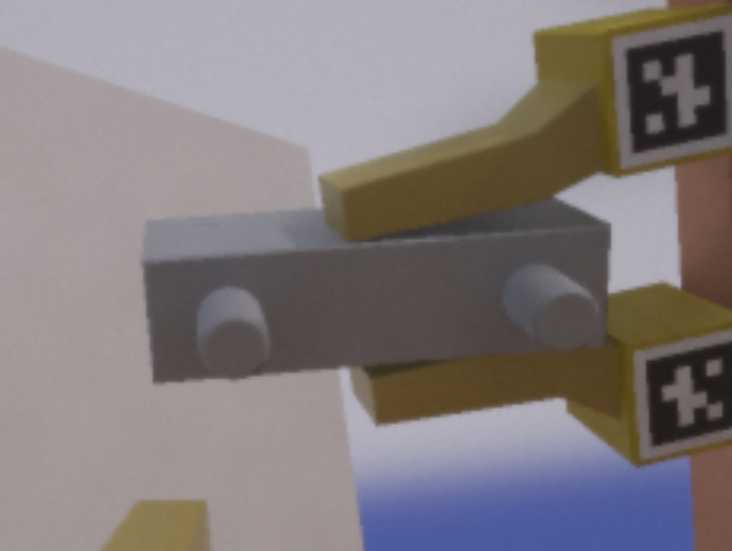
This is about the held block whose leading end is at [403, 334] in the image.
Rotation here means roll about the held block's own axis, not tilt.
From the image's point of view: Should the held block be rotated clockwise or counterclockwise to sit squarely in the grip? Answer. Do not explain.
counterclockwise
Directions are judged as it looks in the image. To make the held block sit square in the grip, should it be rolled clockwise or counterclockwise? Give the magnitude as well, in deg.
counterclockwise, 7°
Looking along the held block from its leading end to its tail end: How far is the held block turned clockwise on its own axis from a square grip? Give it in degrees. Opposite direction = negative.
7
